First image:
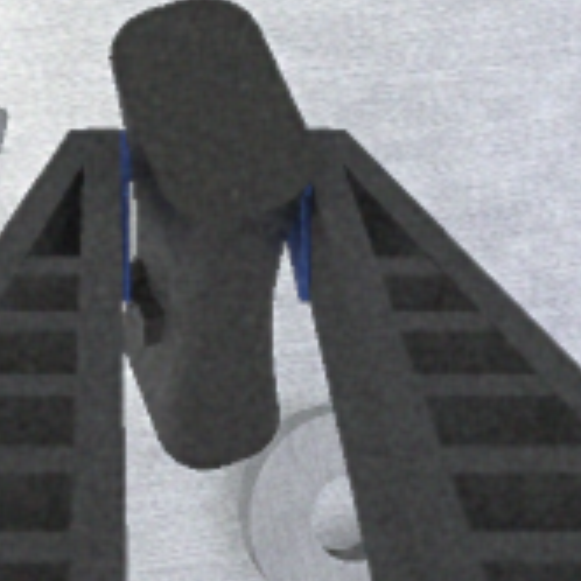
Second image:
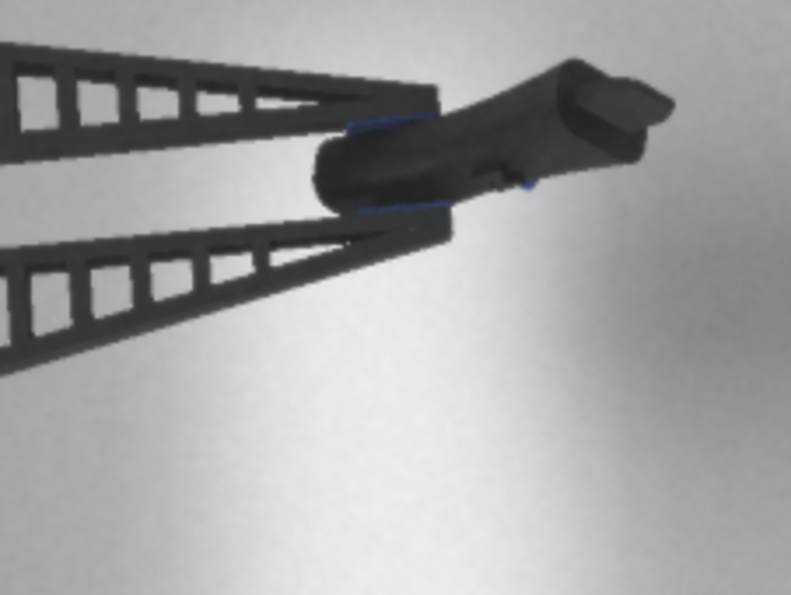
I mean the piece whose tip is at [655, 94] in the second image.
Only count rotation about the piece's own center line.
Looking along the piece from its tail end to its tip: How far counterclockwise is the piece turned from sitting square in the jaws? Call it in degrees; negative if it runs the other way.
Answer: 20
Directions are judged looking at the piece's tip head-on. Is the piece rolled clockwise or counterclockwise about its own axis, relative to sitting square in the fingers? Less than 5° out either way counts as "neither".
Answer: clockwise
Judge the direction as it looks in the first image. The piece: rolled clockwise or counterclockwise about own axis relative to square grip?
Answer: counterclockwise
